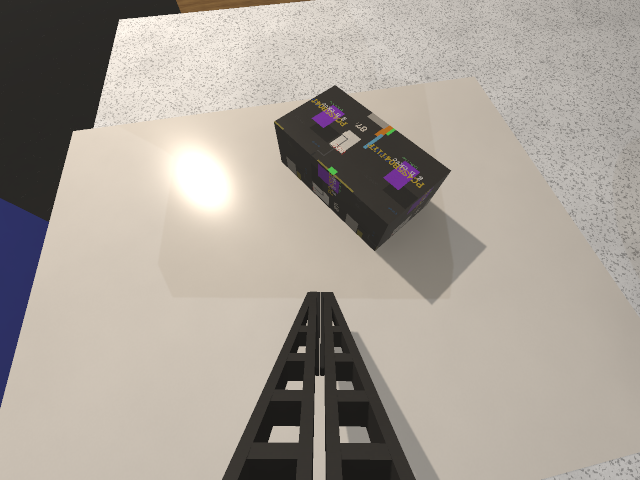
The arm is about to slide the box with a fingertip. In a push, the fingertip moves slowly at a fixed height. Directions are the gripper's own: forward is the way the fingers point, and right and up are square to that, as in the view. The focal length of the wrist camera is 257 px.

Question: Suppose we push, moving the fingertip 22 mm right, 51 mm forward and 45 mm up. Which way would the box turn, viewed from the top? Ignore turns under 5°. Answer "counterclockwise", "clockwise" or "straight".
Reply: counterclockwise

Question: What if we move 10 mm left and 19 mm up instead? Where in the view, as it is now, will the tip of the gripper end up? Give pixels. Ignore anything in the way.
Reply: (297, 258)

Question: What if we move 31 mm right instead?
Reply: (387, 295)
